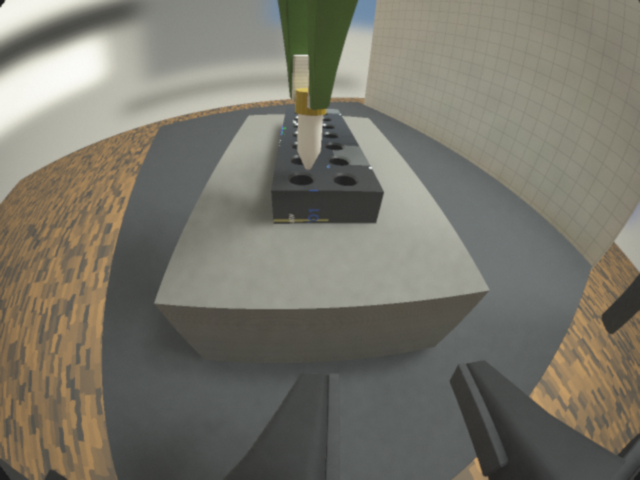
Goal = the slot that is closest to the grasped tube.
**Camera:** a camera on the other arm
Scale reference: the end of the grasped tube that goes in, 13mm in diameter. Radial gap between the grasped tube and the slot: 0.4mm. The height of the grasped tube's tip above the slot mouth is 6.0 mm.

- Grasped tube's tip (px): (308, 168)
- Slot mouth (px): (301, 178)
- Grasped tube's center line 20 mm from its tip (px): (309, 136)
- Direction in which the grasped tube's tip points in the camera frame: [-0.07, 0.73, 0.68]
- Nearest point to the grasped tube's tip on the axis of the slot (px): (301, 169)
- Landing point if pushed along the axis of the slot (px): (307, 177)
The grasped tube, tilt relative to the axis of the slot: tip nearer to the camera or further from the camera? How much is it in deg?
0°
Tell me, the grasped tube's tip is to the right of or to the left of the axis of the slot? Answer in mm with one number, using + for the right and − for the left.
4
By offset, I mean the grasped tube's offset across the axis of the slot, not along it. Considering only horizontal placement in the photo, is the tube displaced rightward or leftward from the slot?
It's displaced rightward.
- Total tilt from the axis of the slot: 0°
